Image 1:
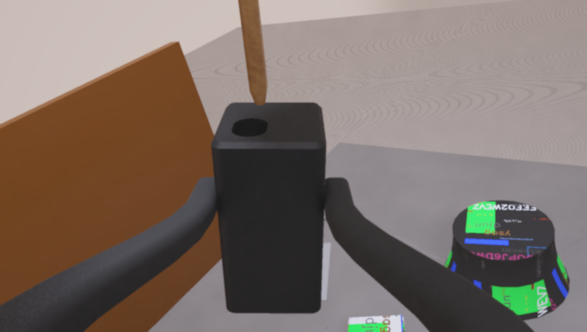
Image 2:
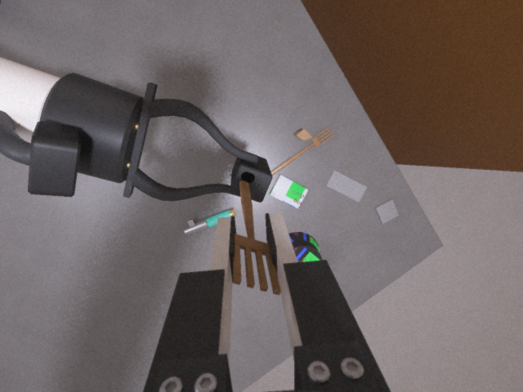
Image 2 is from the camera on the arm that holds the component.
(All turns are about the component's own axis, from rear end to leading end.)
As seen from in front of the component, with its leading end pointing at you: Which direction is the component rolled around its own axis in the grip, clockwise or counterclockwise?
counterclockwise

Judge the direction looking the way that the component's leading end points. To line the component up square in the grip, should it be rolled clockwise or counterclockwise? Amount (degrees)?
24 degrees counterclockwise

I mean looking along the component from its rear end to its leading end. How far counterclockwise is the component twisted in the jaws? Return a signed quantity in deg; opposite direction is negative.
-24

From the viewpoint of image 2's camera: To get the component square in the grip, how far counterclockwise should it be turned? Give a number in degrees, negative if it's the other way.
24
